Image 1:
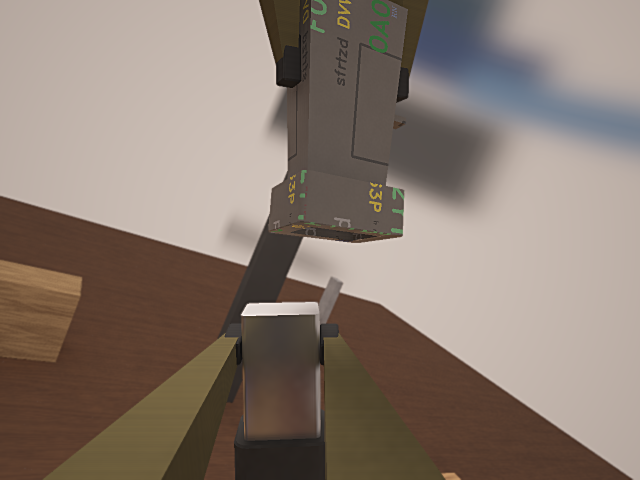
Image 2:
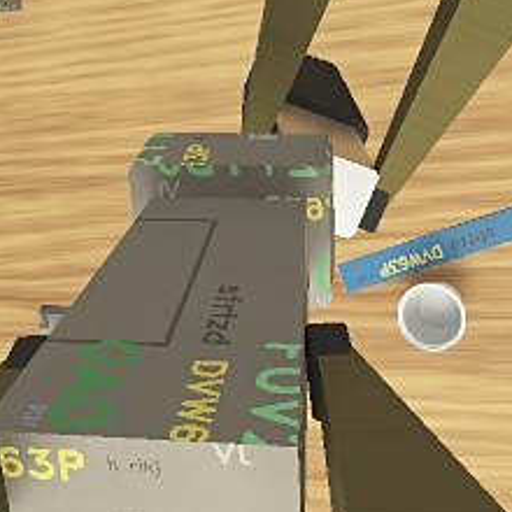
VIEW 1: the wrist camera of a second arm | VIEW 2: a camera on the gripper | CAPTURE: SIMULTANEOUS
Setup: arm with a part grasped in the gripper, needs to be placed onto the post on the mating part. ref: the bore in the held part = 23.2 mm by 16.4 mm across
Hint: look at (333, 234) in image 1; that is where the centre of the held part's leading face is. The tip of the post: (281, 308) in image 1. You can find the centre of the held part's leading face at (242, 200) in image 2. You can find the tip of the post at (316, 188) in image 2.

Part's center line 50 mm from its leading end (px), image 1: (342, 82)
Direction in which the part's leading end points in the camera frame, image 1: [-0.06, 0.99, -0.12]
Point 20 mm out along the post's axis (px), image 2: (323, 221)
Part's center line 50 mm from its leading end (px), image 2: (190, 363)
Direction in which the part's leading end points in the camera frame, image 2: [0.13, -0.37, 0.92]
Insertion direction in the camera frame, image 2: [-0.01, -0.23, 0.97]
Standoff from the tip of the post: 22.8 mm
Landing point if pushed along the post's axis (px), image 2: (243, 165)
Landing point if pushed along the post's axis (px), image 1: (333, 306)
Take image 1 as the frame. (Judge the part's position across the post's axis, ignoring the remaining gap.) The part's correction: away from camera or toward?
Toward the camera.
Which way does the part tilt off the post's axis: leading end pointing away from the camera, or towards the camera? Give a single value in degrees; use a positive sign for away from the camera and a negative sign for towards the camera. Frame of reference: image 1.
-10.7
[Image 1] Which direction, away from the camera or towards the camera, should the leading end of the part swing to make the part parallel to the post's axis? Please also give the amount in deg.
Away, 10.7°
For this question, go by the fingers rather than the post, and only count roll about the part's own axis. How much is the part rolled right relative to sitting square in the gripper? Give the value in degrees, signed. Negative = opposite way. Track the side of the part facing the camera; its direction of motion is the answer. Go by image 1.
0.6
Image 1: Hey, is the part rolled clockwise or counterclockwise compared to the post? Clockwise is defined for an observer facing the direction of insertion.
Counterclockwise
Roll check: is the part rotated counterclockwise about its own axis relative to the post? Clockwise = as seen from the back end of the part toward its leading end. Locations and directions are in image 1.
Yes
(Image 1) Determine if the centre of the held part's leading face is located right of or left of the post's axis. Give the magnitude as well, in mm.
Right, 16.4 mm
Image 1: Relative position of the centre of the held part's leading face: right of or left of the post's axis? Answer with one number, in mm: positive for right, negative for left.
16.4
